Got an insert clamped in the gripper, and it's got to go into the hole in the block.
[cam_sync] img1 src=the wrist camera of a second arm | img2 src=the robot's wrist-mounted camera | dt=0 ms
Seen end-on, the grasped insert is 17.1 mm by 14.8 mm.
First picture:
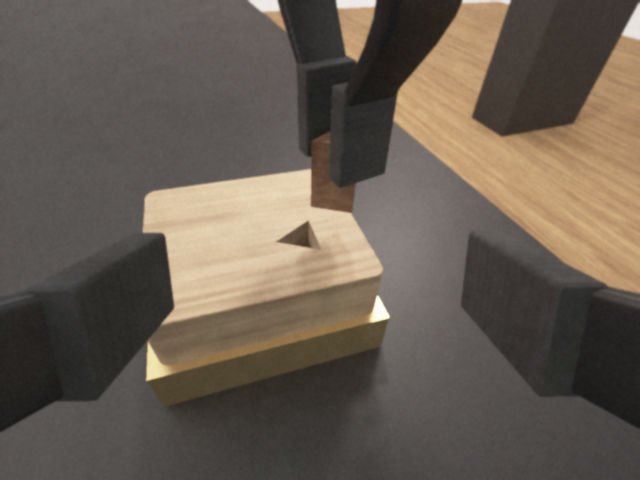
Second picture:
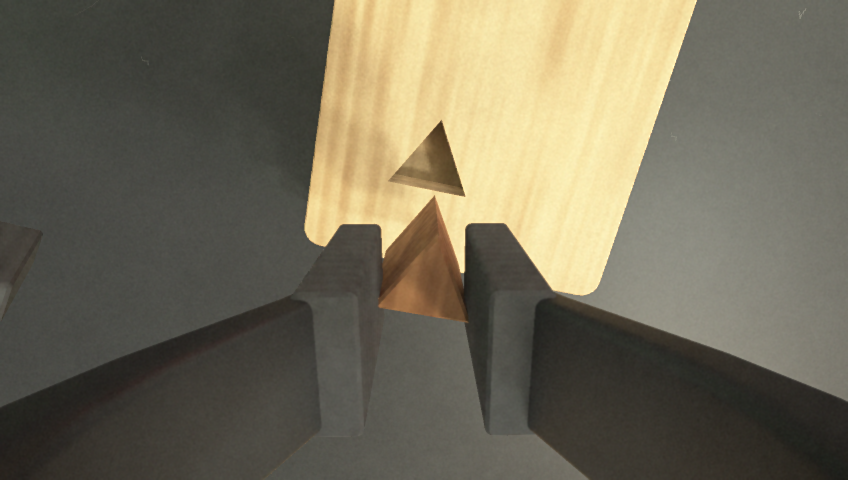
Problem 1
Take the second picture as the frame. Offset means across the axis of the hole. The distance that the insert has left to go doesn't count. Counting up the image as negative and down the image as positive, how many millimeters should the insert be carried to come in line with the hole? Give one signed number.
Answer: -14 mm
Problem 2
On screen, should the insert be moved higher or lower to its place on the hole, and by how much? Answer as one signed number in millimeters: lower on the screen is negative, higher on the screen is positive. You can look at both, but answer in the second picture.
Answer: +14 mm
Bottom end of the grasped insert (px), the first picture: [333, 203]
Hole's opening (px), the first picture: [302, 236]
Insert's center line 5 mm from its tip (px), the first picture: [334, 194]
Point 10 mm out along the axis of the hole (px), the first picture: [301, 218]
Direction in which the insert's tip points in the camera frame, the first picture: [-0.03, 0.73, 0.68]
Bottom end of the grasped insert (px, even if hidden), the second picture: [426, 236]
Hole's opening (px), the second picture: [431, 166]
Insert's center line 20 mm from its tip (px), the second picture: [426, 267]
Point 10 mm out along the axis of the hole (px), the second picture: [432, 173]
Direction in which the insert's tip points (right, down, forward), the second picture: [0.00, -0.29, 0.96]
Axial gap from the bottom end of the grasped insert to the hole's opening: 14 mm
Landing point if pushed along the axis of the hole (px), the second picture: [426, 220]
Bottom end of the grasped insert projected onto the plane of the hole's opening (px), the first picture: [331, 229]
